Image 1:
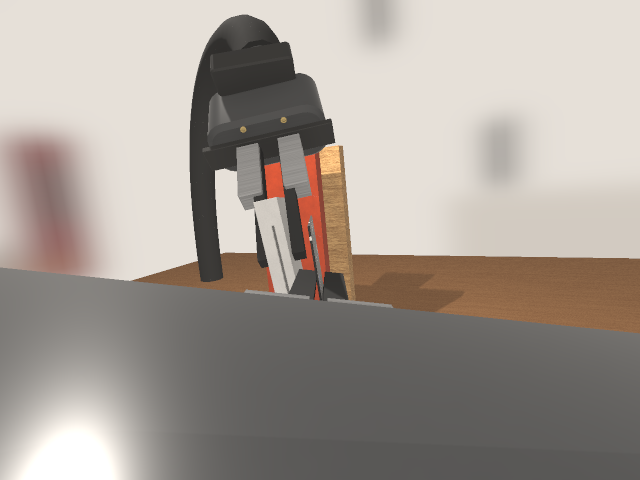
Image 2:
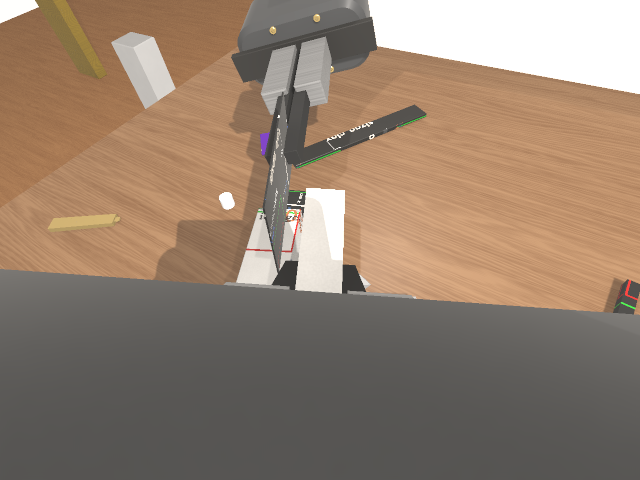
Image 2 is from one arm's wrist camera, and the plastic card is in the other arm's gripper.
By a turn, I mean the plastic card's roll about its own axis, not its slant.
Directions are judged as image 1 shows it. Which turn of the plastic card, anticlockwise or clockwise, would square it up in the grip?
Clockwise

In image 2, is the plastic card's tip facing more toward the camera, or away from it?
Toward
